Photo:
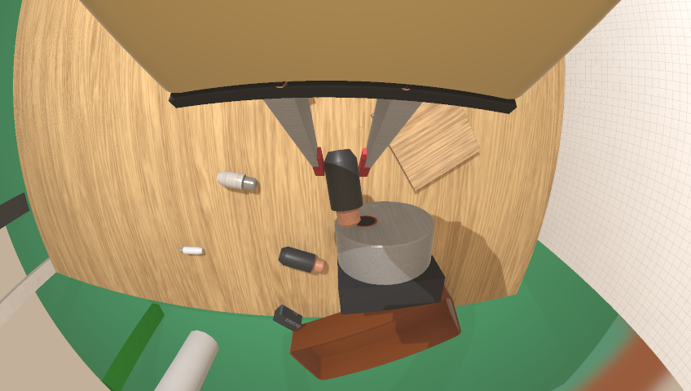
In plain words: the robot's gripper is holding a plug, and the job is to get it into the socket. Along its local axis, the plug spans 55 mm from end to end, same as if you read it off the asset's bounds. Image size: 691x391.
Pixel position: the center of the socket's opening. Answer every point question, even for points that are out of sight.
(364, 221)
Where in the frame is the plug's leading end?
(349, 224)
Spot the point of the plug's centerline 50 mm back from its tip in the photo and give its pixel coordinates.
(339, 157)
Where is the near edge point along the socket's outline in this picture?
(365, 225)
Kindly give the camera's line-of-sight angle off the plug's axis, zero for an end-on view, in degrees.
71°
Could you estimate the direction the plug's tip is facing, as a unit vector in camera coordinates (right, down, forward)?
[0.14, 0.97, 0.21]
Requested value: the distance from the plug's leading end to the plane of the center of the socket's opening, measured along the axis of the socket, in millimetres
7 mm
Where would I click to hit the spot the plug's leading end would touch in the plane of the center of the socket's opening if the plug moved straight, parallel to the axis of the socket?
(350, 232)
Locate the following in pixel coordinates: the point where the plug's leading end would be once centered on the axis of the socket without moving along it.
(364, 213)
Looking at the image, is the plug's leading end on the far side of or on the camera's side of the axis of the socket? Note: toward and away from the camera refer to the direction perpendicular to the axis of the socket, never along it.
camera's side
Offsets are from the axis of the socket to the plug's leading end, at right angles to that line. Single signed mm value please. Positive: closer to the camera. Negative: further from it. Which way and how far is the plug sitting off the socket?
19
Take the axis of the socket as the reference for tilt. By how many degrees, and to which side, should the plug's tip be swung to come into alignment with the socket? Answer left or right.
5 degrees, left
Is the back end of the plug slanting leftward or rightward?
It slants leftward.
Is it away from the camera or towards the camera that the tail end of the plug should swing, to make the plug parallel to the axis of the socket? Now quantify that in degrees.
towards, 8°
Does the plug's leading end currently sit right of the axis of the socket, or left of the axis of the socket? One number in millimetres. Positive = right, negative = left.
-12
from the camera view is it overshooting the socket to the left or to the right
to the left
